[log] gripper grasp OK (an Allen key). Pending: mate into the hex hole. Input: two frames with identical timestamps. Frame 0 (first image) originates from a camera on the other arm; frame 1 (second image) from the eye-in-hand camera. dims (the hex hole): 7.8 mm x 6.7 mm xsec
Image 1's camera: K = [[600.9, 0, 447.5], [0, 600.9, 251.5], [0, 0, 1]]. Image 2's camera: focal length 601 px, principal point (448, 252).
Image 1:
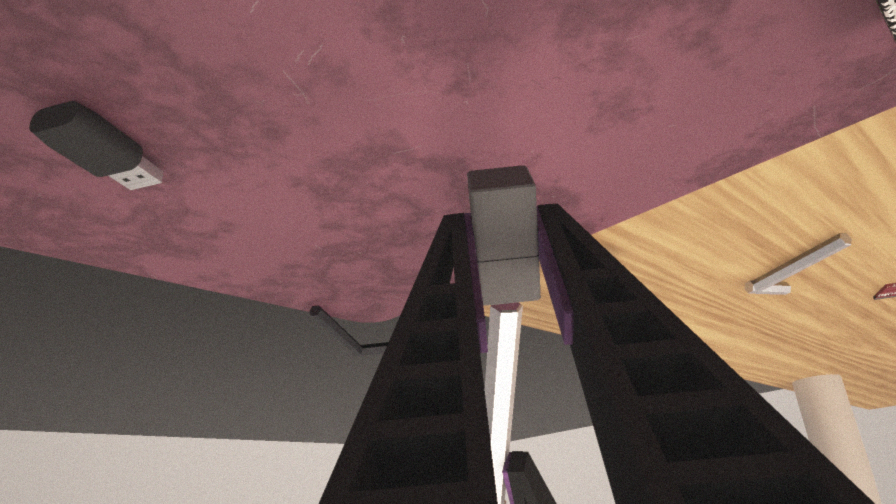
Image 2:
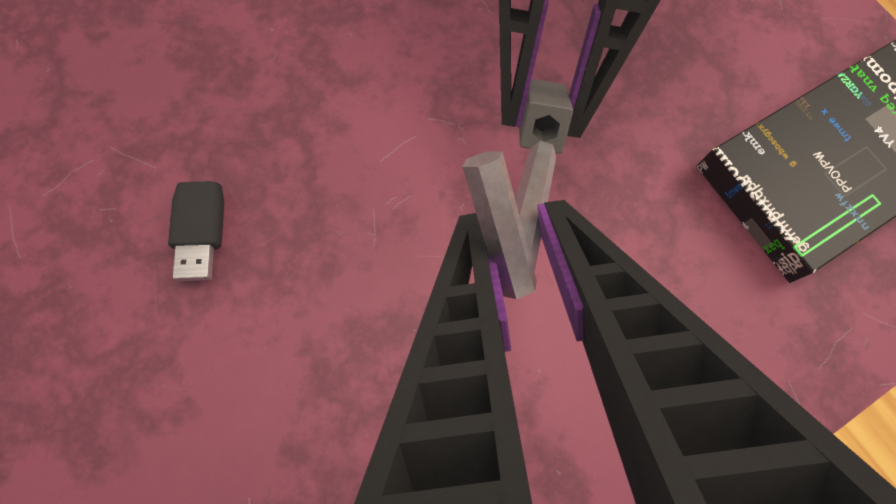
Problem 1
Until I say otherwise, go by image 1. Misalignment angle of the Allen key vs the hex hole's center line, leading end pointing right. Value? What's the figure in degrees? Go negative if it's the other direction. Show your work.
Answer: Leading end at (506, 303)
30 mm back along its center line: (497, 414)
If it were straight, that would be at (514, 414)
The difference has a component of 16.9 px left
At about 4.22 px/mm, that's 16.9 / 4.22 = 4.0 mm
Its rear end leans asin(4.0 / 30) = 8° that way, so its leading end points right
Final answer: +8
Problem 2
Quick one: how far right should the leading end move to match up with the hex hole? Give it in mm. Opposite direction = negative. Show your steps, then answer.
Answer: Leading end at (506, 303), hex hole at (507, 288)
Gap along the axis ≈ 6.2 mm
Pushed straight in, it lands at (504, 278)
Its miss has a component of 1.8 px left
Scale that way ≈ 4.79 px/mm
Offset = 1.8 / 4.79 = 0.4 mm
Final answer: +0.4
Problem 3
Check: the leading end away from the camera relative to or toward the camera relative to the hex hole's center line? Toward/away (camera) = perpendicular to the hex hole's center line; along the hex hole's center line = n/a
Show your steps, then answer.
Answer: Image 1: leading end at (506, 303), hex hole at (507, 288)
Image 2: leading end at (543, 152), hex hole at (546, 128)
Let g be the gap along the axis, d the offset away from image 1's camera, and s the offset to the right in image 1
s ≈ -0.4 mm
In image 1 it looks 3.3 mm out along the axis: 0.88 g - 0.47 d = 3.3
In image 2 it looks 6.1 mm out along the axis: 0.33 g + 0.9 d + 0.28 s = 6.1
Solving: g = 6.2 mm, d = 4.6 mm
Final answer: Away
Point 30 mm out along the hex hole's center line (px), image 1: (515, 405)
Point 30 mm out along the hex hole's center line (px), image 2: (553, 172)
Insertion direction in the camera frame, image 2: [0.09, -0.51, 0.86]
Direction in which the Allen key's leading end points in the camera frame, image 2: [0.22, -0.48, 0.85]
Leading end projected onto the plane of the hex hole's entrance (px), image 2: (542, 144)
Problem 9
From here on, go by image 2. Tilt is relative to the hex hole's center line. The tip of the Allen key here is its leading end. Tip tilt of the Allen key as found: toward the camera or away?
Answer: As found, the tip is tilted 3° away from the camera.
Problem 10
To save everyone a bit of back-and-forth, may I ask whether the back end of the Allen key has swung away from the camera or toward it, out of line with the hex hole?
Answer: Toward
